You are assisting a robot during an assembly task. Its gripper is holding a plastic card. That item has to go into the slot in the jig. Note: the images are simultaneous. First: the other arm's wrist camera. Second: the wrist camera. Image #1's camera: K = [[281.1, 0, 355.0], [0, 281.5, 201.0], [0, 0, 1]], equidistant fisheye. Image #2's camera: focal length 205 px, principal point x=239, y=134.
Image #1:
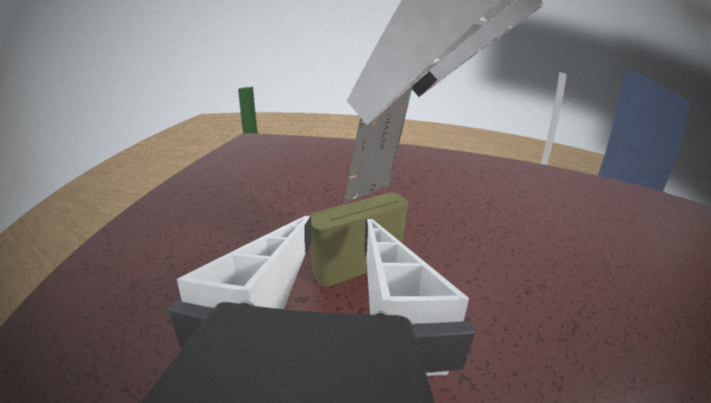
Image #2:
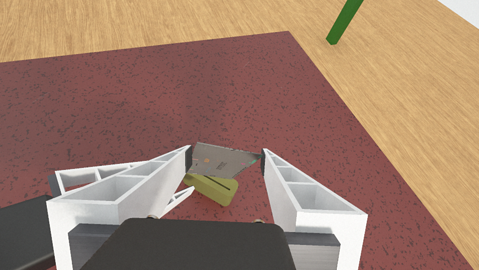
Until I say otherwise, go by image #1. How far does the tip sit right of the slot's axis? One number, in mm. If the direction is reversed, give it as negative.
1.1

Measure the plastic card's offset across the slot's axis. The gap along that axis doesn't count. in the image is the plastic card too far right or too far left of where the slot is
too far right

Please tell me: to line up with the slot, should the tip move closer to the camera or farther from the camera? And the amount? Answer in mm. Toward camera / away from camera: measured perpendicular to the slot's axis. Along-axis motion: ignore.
2.0 mm farther

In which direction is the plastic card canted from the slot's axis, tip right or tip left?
left

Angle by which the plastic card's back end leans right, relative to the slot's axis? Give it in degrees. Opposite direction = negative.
10

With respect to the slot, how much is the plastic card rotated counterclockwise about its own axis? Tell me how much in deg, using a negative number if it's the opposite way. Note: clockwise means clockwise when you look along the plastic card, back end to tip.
25

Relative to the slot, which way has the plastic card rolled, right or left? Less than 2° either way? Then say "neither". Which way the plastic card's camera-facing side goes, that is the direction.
right

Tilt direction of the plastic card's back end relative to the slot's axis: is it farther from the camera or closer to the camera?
farther

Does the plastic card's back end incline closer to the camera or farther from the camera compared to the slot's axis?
farther
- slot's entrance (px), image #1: x=366, y=210
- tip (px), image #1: x=368, y=193
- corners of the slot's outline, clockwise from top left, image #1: x=330, y=219, x=396, y=200, x=398, y=201, x=331, y=220
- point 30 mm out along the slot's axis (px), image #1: x=367, y=171
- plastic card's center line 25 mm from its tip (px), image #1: x=376, y=158
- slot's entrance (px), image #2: x=209, y=178
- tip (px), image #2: x=209, y=175
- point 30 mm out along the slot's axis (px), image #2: x=210, y=169
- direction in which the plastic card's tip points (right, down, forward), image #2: [-0.33, 0.41, 0.85]
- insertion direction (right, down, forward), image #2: [-0.15, 0.51, 0.85]
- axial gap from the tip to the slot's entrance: 14.6 mm
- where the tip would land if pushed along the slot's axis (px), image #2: x=208, y=180
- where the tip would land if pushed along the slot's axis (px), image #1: x=367, y=211
